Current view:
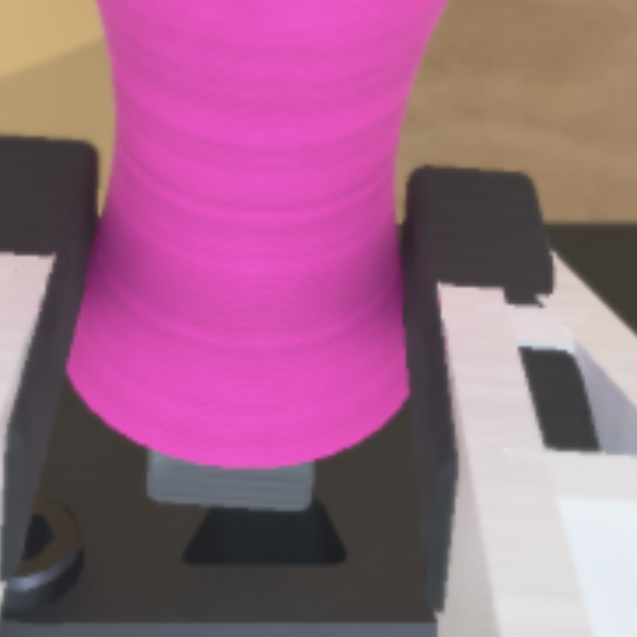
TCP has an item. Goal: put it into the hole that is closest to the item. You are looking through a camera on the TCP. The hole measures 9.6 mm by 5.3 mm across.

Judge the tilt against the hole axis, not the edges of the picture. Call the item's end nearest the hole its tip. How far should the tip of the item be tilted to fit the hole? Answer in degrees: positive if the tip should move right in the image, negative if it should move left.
+5°
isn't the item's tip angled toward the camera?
no
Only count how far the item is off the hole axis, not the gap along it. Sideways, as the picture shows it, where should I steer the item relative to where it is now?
Further right
